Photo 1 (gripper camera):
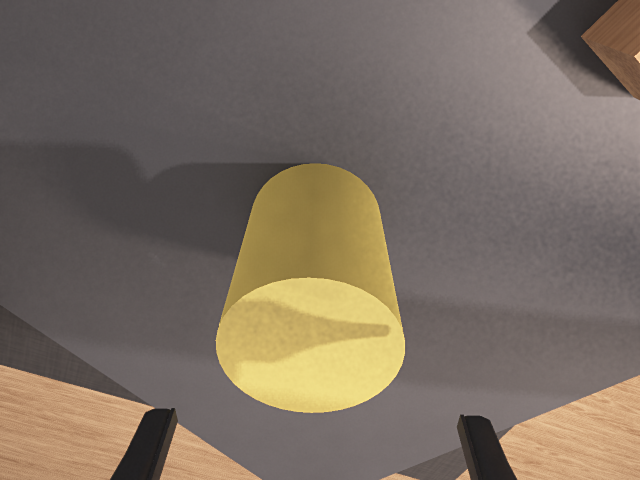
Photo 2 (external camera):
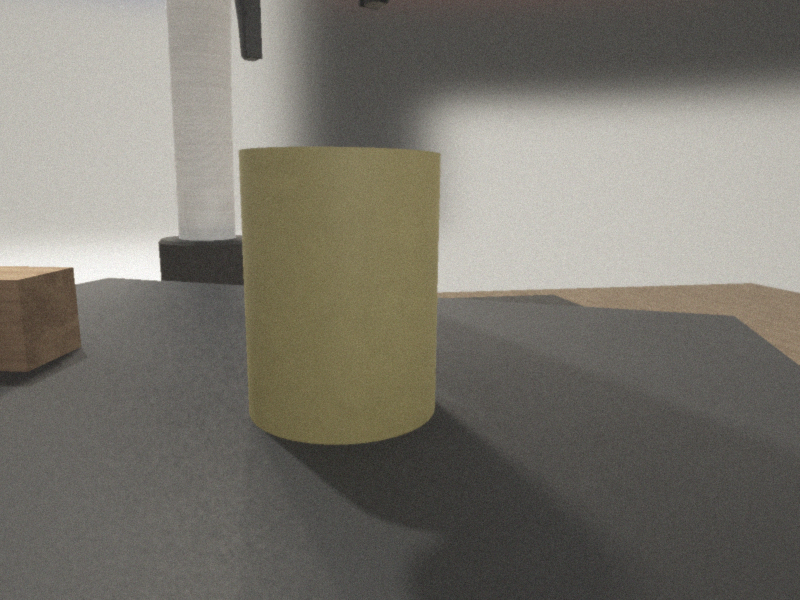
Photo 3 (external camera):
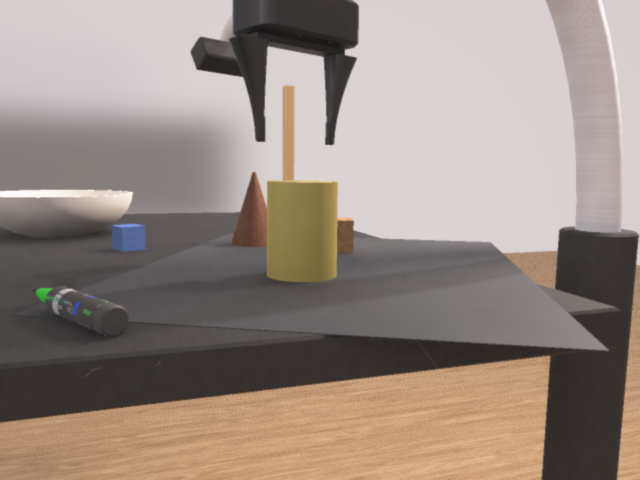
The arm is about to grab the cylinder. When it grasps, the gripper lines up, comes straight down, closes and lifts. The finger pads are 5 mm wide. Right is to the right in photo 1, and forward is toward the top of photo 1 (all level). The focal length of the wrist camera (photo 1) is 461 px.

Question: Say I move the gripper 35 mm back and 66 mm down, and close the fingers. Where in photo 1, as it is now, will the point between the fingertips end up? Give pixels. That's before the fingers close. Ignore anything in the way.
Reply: (319, 333)

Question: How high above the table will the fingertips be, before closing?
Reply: 49 mm

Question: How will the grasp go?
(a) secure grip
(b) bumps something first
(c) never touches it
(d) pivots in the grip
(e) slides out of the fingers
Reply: e

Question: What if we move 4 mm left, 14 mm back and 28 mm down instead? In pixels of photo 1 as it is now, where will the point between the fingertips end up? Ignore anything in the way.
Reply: (306, 369)

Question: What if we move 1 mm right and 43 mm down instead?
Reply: (321, 305)
